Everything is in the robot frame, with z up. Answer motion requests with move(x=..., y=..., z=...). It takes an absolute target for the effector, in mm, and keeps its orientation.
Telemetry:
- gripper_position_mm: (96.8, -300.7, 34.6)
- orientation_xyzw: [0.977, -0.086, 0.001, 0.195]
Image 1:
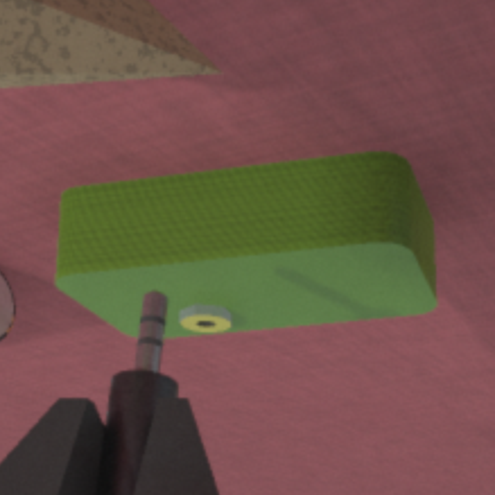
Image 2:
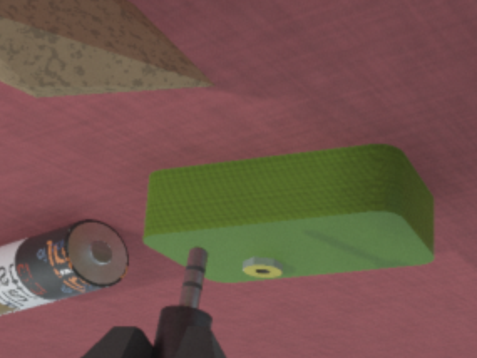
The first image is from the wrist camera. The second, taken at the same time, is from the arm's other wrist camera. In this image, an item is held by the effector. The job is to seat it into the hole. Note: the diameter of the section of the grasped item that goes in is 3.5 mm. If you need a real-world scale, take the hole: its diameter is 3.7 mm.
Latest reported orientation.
[0.977, -0.086, 0.001, 0.195]

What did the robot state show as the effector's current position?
(96.8, -300.7, 34.6)
